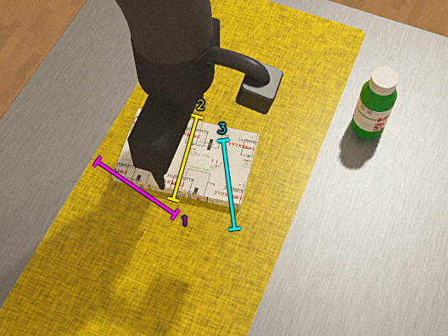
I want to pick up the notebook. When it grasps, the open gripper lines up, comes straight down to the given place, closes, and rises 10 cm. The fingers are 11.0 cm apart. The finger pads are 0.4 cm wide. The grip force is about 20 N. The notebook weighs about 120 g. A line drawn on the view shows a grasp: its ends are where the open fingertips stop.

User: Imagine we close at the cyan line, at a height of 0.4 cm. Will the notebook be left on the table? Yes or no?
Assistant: Yes
